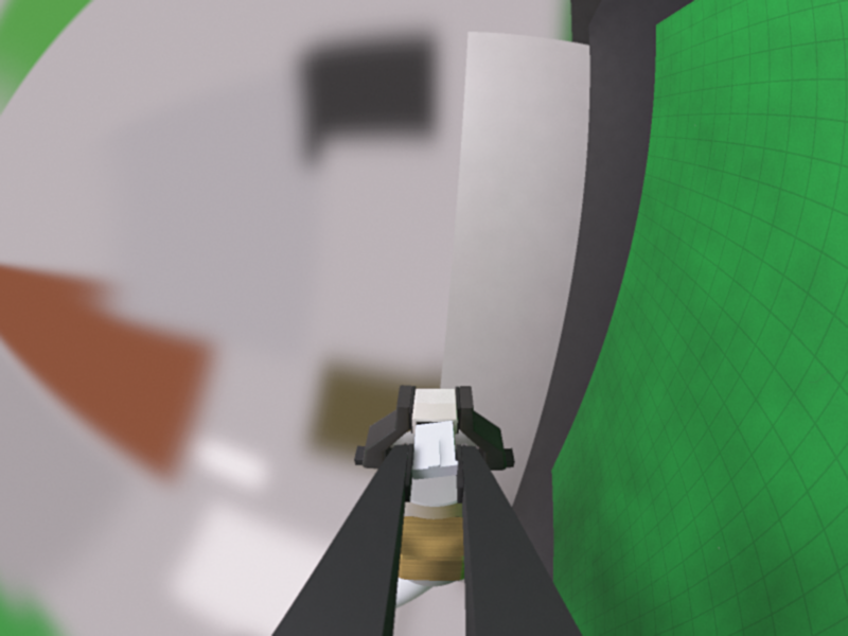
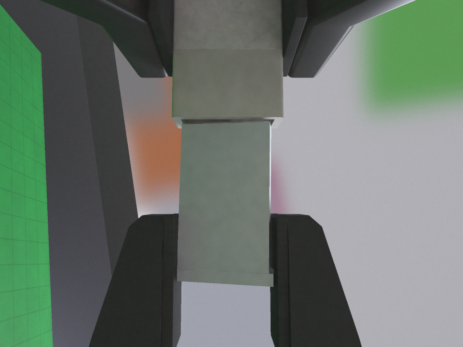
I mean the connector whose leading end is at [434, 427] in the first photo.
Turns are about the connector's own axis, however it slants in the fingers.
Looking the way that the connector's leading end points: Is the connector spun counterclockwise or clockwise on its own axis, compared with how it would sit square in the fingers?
counterclockwise
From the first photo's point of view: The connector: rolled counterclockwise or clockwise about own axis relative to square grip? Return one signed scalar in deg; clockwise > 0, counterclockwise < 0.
-10
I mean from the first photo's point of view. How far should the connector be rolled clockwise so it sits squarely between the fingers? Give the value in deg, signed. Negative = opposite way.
+10
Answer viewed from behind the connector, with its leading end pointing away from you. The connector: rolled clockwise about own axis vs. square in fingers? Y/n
no
